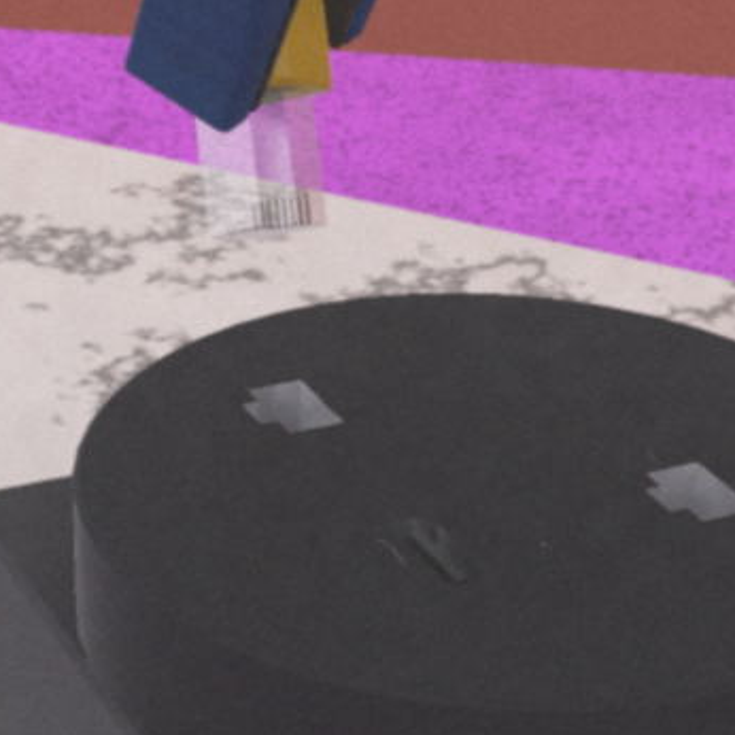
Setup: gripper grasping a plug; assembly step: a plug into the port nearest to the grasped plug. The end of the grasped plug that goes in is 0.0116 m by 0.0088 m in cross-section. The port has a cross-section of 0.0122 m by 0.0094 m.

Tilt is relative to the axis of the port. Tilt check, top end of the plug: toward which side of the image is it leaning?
Left
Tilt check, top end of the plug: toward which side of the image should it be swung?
Right
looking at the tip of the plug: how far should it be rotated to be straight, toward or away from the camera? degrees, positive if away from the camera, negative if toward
+28°
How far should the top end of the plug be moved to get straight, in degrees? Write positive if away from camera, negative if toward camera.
-28°
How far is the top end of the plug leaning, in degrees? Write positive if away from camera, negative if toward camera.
+28°
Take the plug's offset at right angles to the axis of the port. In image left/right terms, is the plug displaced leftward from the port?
Yes
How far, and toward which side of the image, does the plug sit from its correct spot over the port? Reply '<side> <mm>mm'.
left 3.5mm
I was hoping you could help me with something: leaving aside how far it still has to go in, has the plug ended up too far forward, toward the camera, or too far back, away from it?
forward
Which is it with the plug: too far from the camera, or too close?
Too close to the camera, 6.9 mm.
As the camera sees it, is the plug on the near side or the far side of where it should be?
the near side
